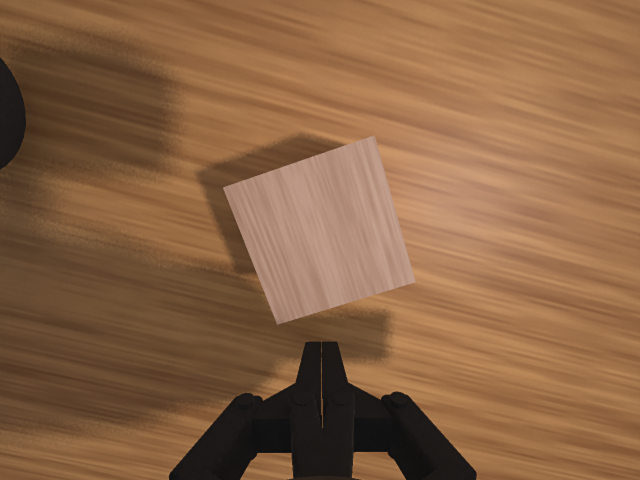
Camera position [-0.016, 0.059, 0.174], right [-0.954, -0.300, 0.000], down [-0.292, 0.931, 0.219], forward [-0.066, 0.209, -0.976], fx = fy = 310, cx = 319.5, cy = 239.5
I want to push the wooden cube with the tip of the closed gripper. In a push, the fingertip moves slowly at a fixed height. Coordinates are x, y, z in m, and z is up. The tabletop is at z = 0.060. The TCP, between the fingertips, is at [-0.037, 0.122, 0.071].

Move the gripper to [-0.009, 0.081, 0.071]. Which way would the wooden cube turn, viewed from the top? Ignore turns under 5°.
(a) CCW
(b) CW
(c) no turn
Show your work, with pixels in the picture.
The push goes from [321, 354] to [277, 229].
In the picture, it goes mostly up.
The center of mass is at [322, 223]. Projected to the push's height, it's at [321, 219].
The push's line passes left of the center of mass.
Pushing up, left of the center of mass, turns it clockwise.
Answer: b

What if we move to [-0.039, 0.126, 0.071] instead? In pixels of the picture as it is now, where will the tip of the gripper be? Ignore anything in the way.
[323, 364]

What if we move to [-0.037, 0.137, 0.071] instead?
[309, 388]

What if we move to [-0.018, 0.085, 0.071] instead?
[300, 245]
